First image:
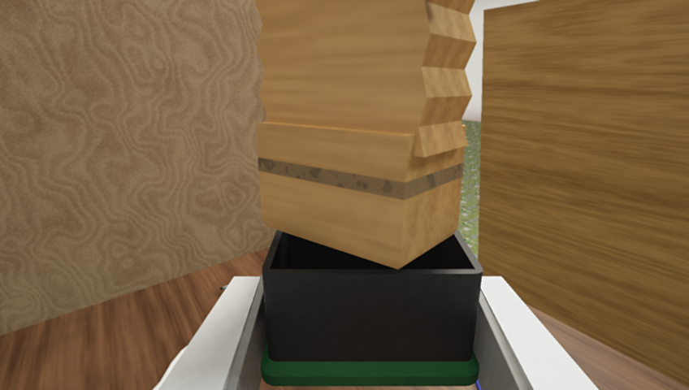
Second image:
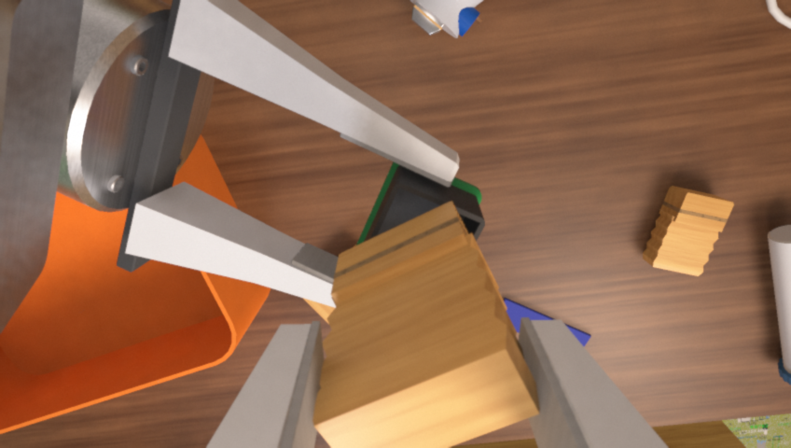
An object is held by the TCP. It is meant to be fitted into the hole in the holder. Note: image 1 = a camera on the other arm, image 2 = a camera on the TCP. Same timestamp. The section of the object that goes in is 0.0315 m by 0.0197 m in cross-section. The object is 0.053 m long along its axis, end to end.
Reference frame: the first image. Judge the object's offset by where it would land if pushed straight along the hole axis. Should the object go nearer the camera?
No

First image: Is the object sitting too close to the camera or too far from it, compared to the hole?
Too close

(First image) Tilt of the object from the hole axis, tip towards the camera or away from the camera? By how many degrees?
4° towards

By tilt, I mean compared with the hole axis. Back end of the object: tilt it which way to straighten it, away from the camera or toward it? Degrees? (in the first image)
Toward the camera, 4°

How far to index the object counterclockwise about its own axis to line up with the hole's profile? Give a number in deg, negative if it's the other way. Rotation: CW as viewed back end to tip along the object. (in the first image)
39

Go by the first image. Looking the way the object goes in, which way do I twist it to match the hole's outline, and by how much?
Counterclockwise, 39°

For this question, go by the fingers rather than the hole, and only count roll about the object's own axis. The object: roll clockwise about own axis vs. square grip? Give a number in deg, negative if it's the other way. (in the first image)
-27
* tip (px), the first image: [356, 230]
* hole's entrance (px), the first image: [368, 239]
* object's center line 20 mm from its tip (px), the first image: [357, 123]
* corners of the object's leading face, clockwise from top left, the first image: [266, 226], [330, 205], [452, 234], [398, 269]
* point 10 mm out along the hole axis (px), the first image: [369, 191]
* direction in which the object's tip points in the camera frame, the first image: [0.00, 0.97, 0.26]
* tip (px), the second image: [411, 256]
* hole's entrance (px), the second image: [412, 261]
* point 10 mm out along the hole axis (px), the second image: [411, 279]
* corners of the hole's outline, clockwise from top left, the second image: [399, 187], [480, 222], [423, 325], [349, 296]
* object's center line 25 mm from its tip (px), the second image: [416, 313]
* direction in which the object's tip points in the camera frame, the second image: [-0.01, -0.41, 0.91]
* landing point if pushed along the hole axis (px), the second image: [411, 252]
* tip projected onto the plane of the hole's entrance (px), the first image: [356, 242]
